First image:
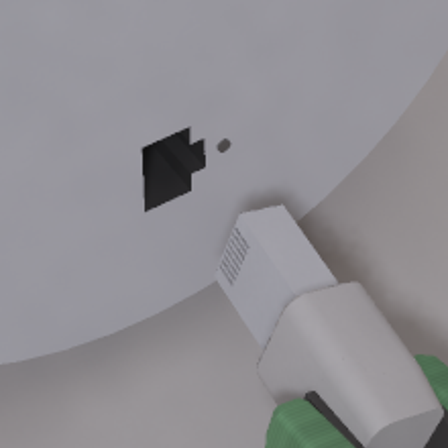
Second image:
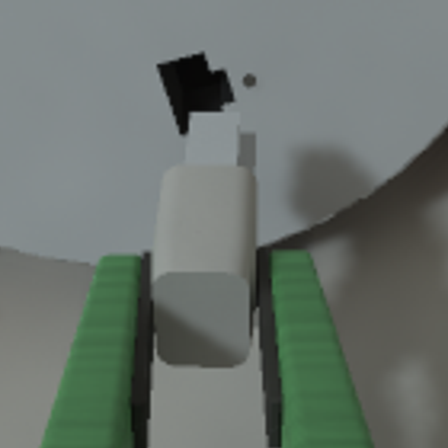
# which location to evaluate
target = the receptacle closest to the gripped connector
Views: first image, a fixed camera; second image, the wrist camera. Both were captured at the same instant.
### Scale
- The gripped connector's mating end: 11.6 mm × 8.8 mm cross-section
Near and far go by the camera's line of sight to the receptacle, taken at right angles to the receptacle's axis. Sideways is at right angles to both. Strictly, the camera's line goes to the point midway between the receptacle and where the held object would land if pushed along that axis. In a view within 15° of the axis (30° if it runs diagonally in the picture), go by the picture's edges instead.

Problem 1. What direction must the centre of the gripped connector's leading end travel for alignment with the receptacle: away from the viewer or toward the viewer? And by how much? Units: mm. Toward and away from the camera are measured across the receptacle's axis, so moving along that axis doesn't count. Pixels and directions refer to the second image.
toward, 1 mm
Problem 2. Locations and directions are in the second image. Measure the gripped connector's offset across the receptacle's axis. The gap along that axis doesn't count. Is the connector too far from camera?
Yes
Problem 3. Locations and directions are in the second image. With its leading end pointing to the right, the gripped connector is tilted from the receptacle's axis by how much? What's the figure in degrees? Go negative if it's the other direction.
3
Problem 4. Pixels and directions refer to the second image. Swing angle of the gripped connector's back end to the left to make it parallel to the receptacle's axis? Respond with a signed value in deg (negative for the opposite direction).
-3
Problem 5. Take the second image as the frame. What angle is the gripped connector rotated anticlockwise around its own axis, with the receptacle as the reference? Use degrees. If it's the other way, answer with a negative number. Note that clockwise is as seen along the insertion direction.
-15
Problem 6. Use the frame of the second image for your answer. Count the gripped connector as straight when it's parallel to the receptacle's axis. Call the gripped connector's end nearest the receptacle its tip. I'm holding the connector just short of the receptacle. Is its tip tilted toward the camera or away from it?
Toward the camera.
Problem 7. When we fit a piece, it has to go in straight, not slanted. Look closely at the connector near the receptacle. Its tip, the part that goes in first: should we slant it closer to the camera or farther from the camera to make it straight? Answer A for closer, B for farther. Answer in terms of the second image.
B
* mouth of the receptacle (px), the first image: (167, 170)
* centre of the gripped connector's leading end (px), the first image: (247, 239)
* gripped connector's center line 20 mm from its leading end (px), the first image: (327, 356)
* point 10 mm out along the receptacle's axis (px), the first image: (208, 218)
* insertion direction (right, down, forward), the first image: [-0.56, -0.63, 0.53]
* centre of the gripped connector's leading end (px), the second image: (215, 146)
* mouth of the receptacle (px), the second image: (192, 95)
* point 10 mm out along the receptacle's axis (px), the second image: (191, 126)
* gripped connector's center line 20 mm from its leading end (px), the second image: (208, 238)
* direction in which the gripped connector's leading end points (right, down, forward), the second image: [0.04, -0.59, 0.80]
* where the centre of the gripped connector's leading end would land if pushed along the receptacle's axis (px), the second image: (215, 99)
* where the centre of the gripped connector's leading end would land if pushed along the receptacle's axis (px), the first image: (187, 169)
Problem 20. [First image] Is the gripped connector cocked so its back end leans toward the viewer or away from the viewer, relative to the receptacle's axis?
away
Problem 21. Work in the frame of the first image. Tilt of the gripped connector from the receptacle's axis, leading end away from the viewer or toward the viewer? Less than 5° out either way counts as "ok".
ok
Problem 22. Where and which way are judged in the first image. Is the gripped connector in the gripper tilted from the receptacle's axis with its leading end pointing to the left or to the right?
right
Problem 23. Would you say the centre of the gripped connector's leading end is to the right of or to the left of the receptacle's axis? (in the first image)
right
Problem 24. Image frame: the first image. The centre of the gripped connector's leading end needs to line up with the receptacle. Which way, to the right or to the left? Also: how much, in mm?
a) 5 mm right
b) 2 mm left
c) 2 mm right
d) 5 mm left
b
